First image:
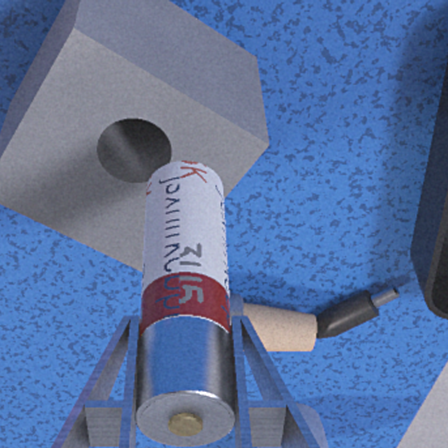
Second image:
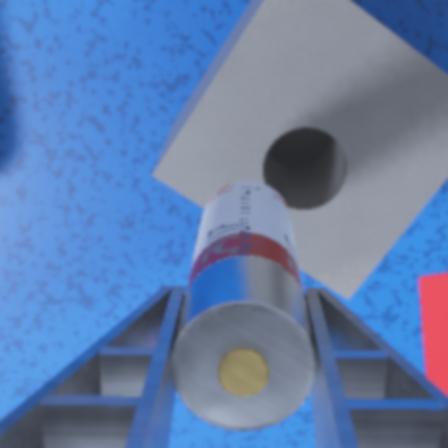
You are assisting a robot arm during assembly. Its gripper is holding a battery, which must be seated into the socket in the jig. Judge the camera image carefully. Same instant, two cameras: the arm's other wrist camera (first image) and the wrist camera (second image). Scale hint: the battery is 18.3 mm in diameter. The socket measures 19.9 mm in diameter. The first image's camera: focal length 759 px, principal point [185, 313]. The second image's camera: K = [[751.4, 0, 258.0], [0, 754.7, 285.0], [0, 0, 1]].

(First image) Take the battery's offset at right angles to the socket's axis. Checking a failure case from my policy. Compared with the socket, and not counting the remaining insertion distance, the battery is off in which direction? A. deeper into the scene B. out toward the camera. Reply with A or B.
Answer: B

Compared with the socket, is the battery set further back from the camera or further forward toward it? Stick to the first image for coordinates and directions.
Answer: Further forward

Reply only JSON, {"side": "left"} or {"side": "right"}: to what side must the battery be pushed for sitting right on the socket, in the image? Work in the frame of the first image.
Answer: {"side": "left"}

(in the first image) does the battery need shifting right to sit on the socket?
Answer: no

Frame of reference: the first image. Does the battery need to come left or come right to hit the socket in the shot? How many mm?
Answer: Left, 13.1 mm

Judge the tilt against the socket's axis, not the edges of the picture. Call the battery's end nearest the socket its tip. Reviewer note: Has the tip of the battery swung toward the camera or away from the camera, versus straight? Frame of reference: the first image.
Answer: The tip has swung 4° toward the camera.

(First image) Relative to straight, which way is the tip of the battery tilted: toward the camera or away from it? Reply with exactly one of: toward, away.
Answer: toward

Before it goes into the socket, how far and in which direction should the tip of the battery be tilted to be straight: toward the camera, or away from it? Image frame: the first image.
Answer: 4° away from the camera
